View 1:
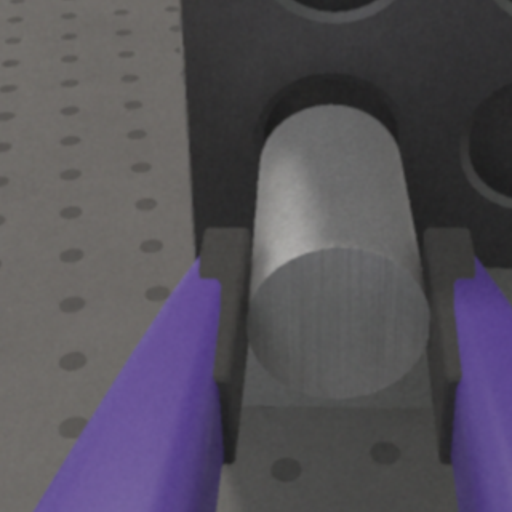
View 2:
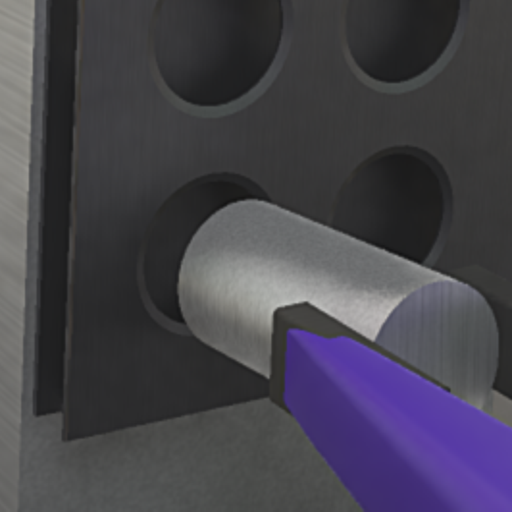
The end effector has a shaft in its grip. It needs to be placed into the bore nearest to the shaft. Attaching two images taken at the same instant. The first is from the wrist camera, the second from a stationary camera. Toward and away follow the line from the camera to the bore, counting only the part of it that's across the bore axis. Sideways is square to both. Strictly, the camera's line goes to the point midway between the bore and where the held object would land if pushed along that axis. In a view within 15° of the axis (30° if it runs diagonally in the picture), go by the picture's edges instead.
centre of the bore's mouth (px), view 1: (331, 142)
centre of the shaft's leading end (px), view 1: (330, 169)
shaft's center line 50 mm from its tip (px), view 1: (338, 311)
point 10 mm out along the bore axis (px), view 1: (330, 166)
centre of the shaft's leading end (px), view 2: (241, 275)
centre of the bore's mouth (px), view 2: (210, 254)
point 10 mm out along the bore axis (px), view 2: (238, 272)
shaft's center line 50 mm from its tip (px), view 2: (417, 359)
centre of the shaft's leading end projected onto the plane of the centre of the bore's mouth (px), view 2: (209, 255)
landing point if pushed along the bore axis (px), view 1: (330, 142)
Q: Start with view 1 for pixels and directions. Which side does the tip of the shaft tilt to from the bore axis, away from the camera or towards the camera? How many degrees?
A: away, 4°
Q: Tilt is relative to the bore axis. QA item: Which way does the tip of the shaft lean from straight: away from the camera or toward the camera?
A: The tip leans 4° away from the camera.
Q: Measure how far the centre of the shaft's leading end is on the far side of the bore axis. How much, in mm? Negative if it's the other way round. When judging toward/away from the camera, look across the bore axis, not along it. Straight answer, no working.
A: 0
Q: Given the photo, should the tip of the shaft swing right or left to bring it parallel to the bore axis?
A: right
